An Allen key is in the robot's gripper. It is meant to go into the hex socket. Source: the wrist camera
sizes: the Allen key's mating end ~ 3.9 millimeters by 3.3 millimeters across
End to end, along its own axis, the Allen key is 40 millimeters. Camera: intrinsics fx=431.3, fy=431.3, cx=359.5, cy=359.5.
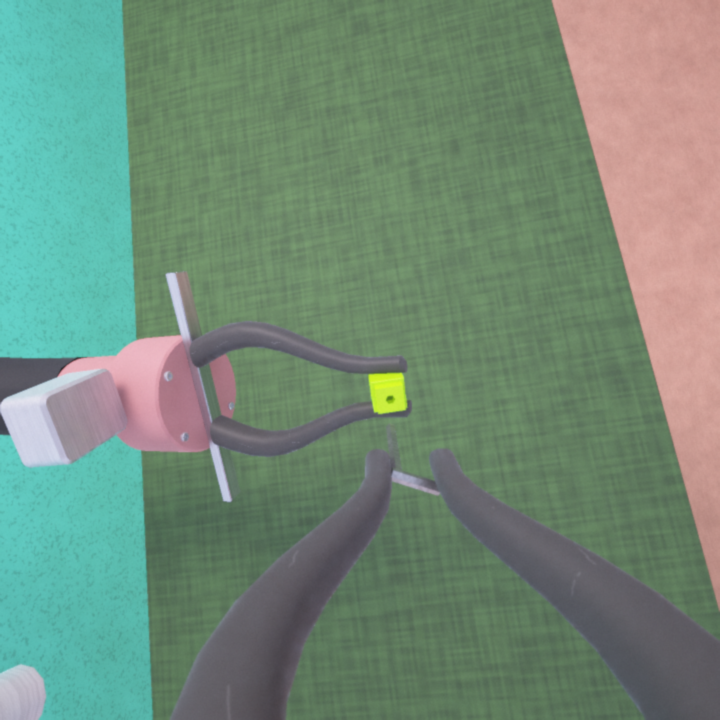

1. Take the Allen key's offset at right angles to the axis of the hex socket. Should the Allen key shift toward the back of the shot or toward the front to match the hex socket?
Toward the front
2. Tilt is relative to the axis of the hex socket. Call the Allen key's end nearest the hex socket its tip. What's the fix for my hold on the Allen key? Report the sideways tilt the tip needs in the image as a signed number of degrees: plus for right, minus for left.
-3°
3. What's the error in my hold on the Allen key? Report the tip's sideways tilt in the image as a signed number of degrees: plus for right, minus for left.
3°
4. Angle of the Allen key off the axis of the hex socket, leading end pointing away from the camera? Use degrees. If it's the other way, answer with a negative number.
3
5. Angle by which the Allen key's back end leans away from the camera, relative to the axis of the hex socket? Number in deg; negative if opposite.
-3
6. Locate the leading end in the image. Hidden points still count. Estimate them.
[390, 427]
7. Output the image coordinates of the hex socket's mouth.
[390, 399]
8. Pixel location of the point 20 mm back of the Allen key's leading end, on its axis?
[393, 449]
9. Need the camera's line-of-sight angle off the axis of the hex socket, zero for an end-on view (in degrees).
21
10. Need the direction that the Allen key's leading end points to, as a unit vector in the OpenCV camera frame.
[0.02, -0.22, 0.98]
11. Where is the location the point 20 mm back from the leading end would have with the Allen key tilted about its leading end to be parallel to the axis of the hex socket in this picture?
[397, 451]
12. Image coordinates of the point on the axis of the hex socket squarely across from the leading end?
[398, 423]
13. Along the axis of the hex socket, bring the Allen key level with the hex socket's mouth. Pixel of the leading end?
[383, 403]
